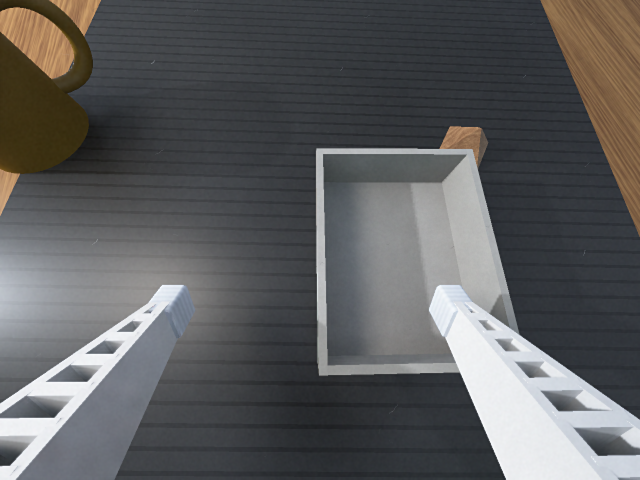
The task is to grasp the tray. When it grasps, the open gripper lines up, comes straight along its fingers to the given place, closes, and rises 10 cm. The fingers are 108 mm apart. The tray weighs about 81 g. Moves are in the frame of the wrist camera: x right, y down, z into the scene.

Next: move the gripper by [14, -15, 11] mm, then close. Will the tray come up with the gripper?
No

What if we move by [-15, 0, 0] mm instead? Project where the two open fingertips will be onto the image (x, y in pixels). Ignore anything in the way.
[157, 298] and [399, 298]

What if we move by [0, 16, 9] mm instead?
[201, 327] and [424, 327]

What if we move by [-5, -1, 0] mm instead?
[180, 296] and [420, 295]
